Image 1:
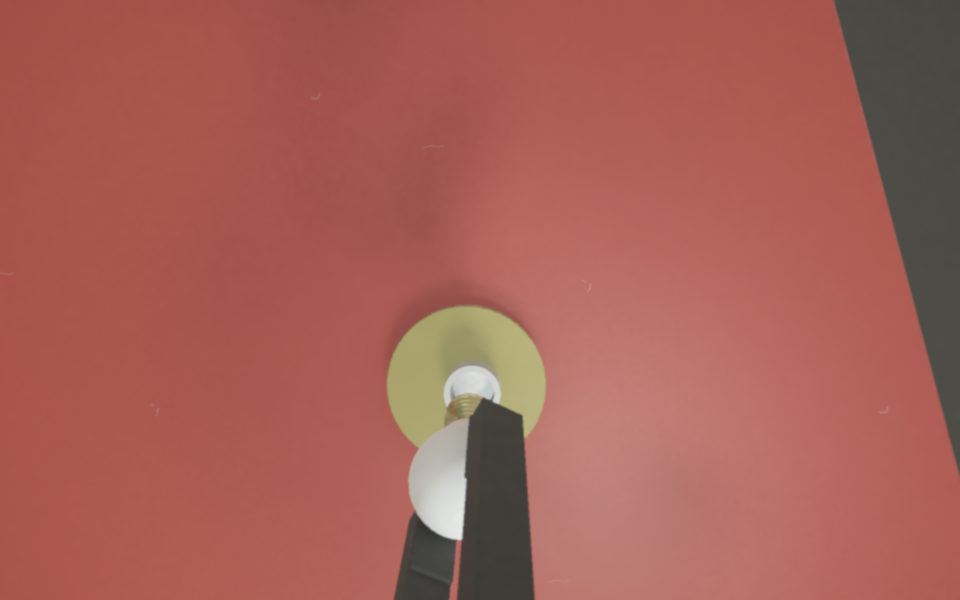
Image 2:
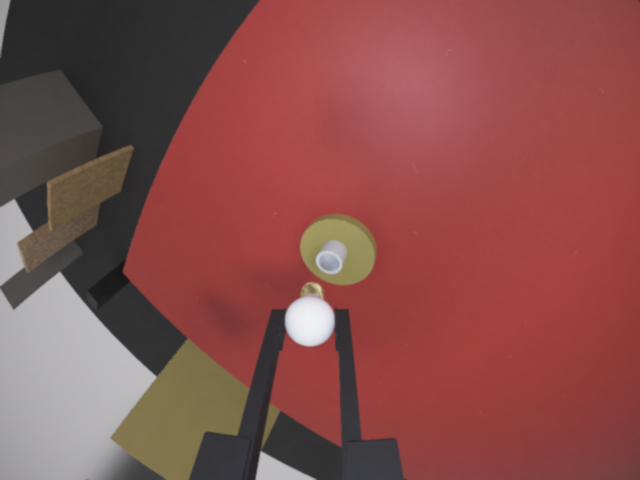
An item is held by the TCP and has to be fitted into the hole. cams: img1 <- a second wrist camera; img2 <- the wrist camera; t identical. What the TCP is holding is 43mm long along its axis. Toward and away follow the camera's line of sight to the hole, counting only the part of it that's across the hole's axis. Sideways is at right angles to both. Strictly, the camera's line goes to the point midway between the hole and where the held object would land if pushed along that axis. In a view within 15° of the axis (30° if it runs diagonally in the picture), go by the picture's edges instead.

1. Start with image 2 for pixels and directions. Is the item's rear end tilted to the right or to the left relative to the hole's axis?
right
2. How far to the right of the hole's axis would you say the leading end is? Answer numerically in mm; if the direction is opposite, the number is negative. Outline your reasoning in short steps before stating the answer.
Leading end at (312, 291), hole at (328, 262)
Gap along the axis ≈ 32.5 mm
Pushed straight in, it lands at (327, 262)
Its miss has a component of 1.5 px to the left
Scale that way ≈ 1.43 px/mm
Offset = 1.5 / 1.43 = 1.0 mm
Answer: -1.0
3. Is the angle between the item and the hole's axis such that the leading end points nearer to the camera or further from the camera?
further
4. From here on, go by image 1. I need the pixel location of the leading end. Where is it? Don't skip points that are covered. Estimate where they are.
(469, 413)
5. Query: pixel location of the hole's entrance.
(472, 393)
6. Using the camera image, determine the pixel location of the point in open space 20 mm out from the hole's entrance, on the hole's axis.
(469, 406)
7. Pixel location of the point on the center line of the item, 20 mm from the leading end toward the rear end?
(466, 455)
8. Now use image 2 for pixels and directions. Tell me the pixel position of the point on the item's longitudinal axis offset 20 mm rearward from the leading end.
(310, 310)
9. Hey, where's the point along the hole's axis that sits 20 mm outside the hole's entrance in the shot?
(320, 279)
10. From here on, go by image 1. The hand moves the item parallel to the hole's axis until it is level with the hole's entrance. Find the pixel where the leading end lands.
(474, 391)
